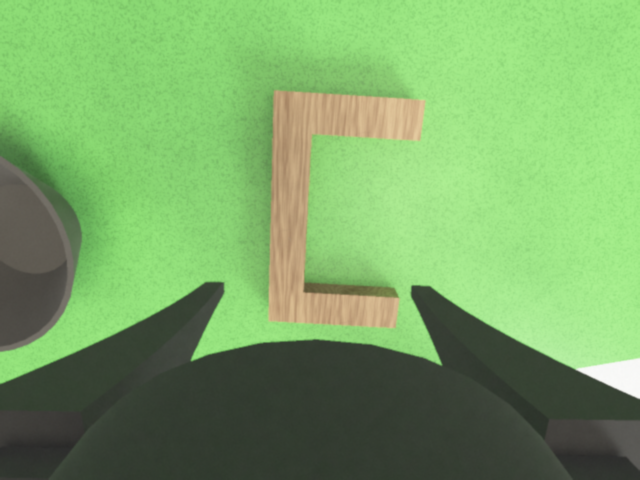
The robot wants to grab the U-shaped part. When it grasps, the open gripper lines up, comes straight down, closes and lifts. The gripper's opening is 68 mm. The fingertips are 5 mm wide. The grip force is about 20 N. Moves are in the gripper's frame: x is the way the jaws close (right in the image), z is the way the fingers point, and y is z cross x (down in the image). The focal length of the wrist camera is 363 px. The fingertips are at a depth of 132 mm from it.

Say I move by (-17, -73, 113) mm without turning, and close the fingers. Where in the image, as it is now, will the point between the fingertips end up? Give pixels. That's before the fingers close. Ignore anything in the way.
(292, 101)

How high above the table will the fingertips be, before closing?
4 mm

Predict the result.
A finger hits the U-shaped part on the way in.
